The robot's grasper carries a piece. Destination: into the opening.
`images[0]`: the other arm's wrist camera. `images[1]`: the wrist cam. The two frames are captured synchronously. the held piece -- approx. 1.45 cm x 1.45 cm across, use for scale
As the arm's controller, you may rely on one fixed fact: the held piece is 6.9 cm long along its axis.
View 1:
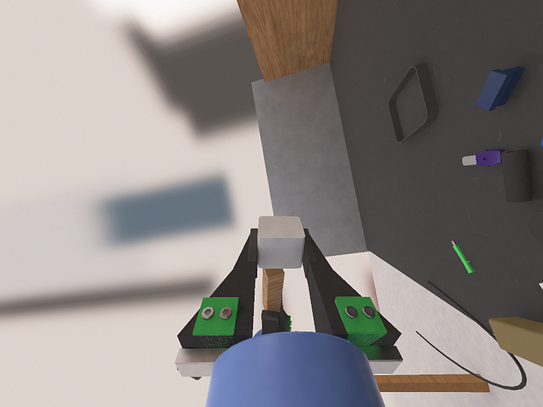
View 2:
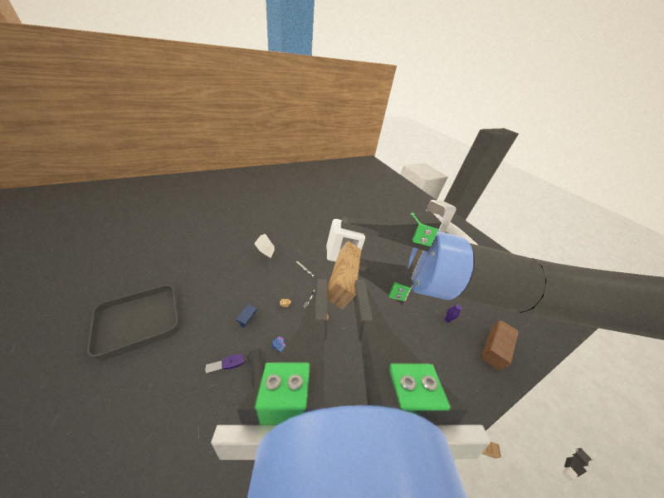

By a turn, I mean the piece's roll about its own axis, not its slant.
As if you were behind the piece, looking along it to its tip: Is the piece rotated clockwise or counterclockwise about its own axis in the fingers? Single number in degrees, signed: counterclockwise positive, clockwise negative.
-30.2
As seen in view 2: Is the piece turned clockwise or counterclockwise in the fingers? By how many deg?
30.2° clockwise
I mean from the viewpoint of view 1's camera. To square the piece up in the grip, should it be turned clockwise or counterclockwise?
clockwise
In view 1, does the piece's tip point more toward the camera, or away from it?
toward
